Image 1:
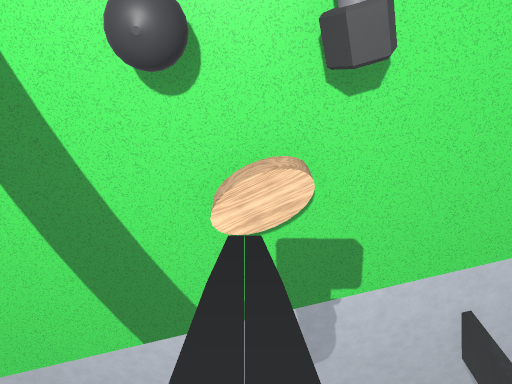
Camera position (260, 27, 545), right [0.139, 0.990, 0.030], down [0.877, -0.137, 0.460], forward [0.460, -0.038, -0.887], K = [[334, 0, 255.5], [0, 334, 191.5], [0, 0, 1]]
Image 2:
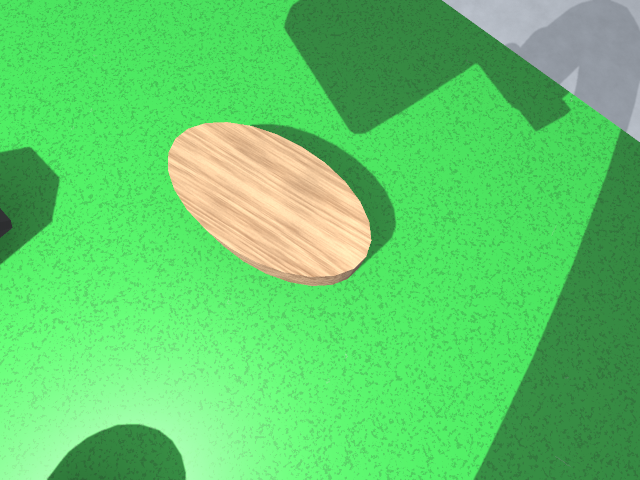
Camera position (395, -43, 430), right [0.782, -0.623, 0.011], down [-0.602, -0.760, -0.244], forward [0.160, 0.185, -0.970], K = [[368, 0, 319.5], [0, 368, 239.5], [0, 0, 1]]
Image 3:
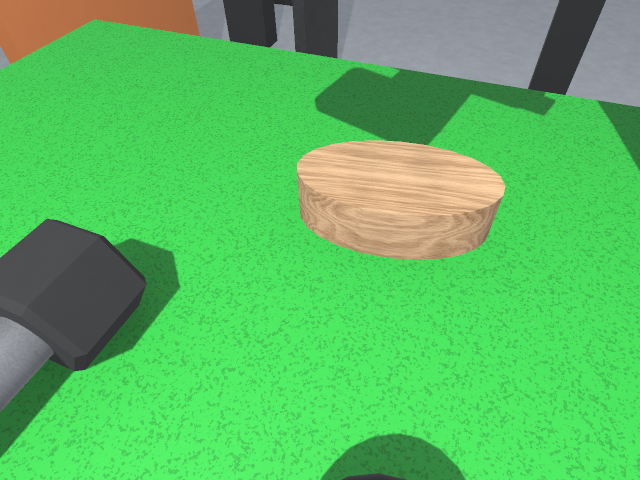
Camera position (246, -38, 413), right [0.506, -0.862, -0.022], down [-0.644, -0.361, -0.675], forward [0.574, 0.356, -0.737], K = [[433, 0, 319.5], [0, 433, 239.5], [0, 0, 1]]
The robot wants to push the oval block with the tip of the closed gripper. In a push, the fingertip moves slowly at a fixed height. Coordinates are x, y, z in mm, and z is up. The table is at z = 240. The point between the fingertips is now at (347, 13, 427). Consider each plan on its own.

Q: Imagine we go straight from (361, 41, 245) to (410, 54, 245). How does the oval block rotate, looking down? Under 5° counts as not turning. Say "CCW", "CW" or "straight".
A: CW

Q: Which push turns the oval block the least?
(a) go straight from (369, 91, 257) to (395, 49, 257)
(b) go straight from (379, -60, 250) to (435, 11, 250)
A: (a)

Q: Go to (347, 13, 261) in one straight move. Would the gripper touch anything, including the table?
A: No.

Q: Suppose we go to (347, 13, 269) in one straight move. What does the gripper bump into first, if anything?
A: Nothing

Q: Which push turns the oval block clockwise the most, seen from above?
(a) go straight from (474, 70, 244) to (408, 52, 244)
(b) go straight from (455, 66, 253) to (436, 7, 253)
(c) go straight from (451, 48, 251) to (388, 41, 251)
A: (b)
